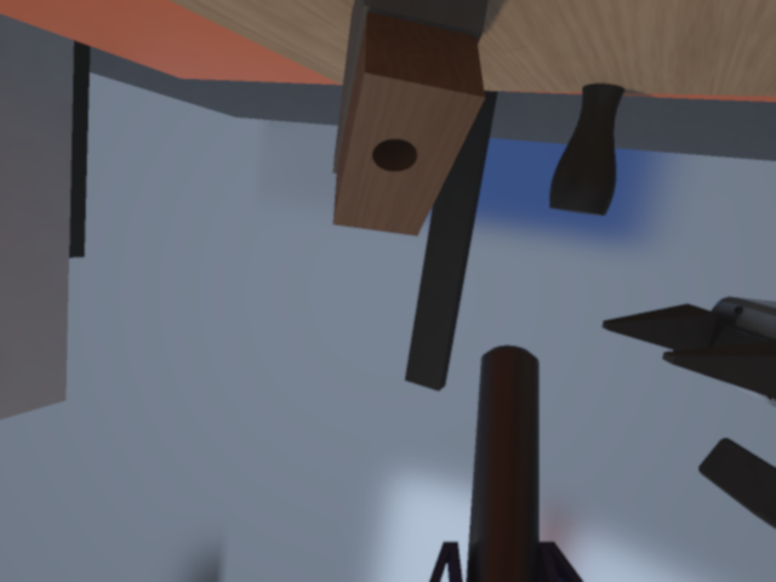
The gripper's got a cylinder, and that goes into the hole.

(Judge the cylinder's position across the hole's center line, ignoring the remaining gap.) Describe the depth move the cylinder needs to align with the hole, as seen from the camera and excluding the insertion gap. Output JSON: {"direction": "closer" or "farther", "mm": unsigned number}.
{"direction": "farther", "mm": 13}
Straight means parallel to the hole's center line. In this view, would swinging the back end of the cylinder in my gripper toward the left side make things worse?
Yes
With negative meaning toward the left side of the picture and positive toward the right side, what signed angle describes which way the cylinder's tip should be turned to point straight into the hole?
-8.8°
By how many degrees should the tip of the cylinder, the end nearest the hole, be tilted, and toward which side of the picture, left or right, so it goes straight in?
8.8° to the left
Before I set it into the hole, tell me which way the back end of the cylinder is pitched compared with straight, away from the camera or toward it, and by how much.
Toward the camera by 4.7°
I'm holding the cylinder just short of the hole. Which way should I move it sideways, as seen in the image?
Left.
